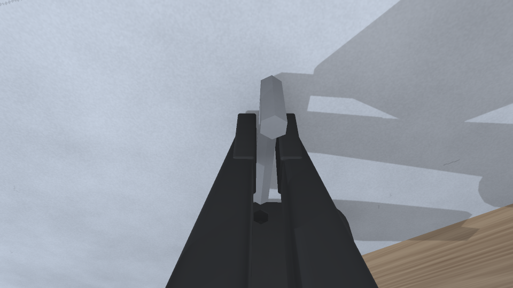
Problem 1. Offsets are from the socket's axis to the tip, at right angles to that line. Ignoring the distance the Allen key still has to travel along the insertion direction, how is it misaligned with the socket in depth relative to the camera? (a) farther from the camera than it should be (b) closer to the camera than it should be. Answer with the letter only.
a

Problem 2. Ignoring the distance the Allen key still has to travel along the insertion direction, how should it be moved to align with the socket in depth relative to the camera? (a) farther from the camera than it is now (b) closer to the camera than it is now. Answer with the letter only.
b

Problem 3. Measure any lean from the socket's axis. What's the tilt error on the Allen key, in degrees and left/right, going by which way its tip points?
3° left

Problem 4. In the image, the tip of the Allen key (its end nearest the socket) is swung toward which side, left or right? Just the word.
left

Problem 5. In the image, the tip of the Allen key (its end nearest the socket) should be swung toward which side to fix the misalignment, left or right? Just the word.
right
